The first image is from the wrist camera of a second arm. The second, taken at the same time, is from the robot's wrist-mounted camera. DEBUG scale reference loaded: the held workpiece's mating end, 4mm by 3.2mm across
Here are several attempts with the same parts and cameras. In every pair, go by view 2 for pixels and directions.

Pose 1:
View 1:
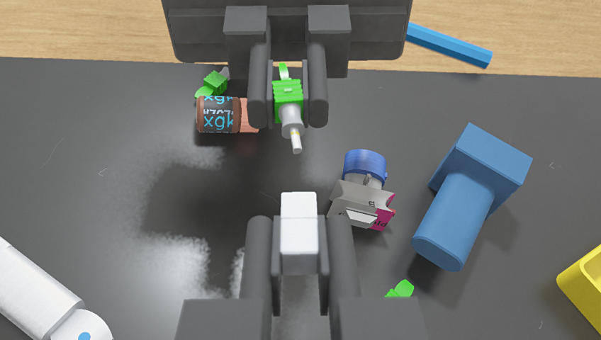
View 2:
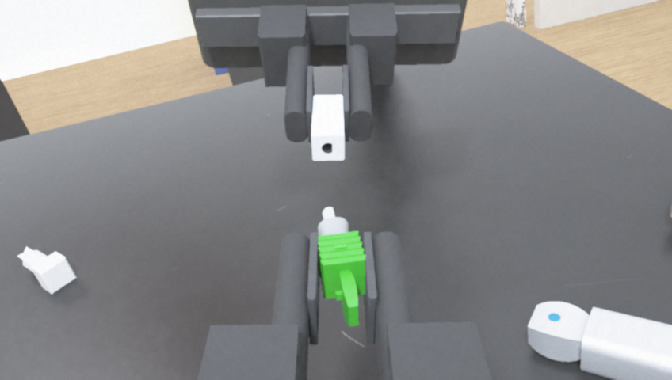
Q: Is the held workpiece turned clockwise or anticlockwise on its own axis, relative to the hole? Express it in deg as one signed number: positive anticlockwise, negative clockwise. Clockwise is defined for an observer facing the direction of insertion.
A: 1

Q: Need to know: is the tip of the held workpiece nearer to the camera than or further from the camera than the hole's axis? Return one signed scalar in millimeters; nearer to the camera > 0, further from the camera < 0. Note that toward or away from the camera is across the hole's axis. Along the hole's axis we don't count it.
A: -1.2

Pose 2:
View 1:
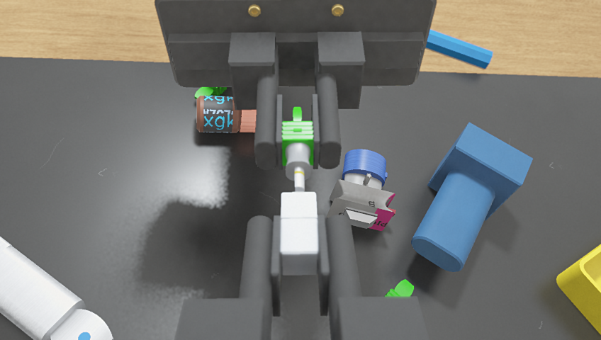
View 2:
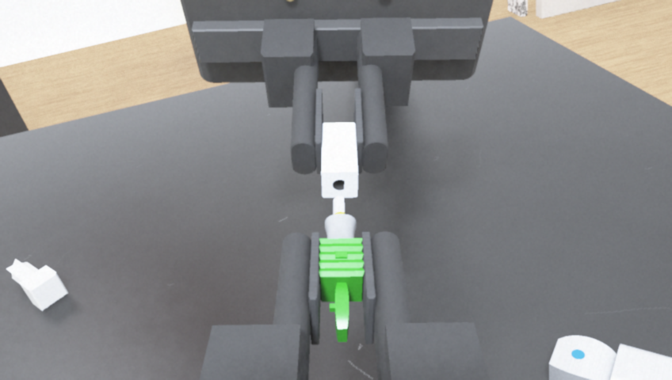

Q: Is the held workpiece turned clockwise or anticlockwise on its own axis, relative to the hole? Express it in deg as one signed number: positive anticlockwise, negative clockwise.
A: 0

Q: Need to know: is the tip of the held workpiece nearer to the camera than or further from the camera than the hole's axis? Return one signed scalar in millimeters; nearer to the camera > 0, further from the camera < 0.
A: 0.0

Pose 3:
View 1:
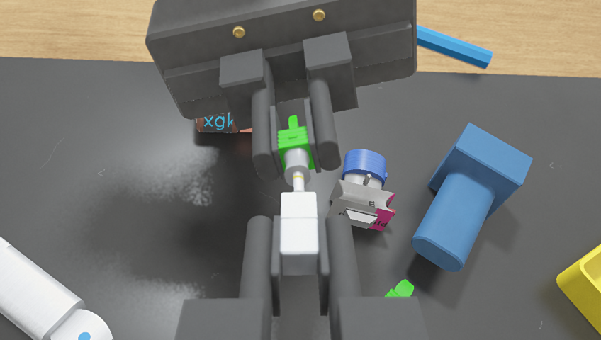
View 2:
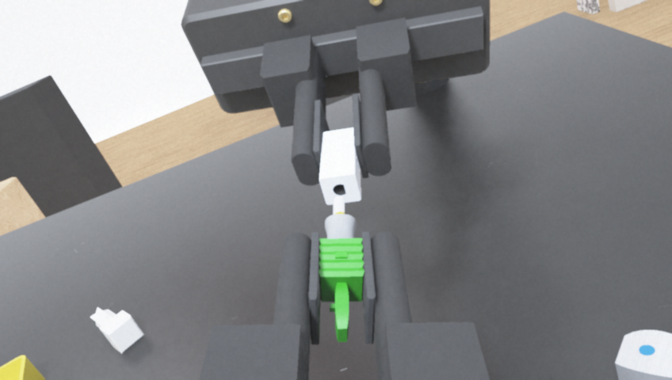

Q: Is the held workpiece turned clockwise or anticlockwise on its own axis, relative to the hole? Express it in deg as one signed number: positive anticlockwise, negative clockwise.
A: -11

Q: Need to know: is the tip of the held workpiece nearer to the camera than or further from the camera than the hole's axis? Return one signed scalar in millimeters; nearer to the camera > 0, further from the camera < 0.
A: 0.0

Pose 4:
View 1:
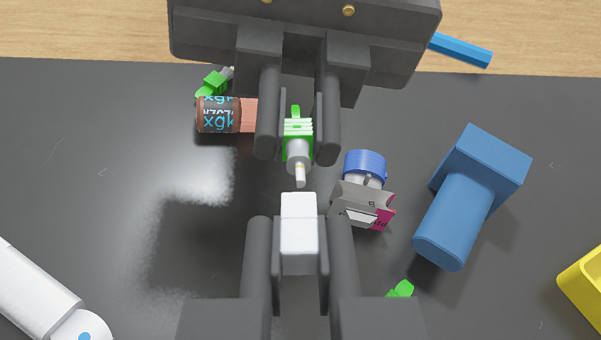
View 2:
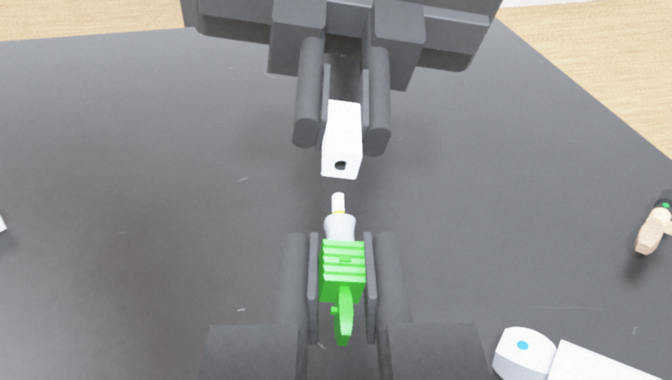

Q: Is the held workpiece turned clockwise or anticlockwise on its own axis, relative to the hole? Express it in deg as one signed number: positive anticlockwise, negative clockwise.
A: 1

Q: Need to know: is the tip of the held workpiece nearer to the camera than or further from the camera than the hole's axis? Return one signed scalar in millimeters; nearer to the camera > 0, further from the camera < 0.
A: -1.4

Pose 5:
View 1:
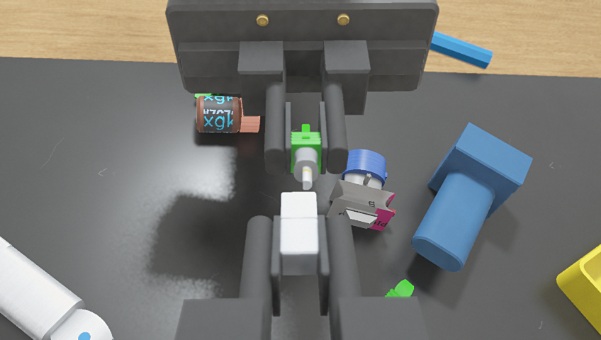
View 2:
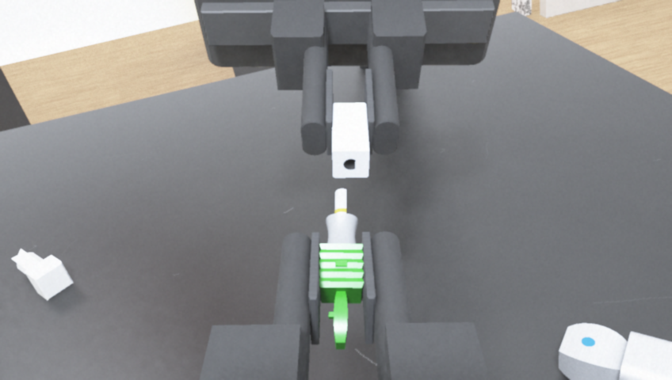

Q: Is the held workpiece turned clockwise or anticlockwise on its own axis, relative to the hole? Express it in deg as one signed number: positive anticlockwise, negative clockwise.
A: 0

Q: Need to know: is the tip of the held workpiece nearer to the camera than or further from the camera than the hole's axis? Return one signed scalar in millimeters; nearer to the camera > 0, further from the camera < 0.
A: -1.3
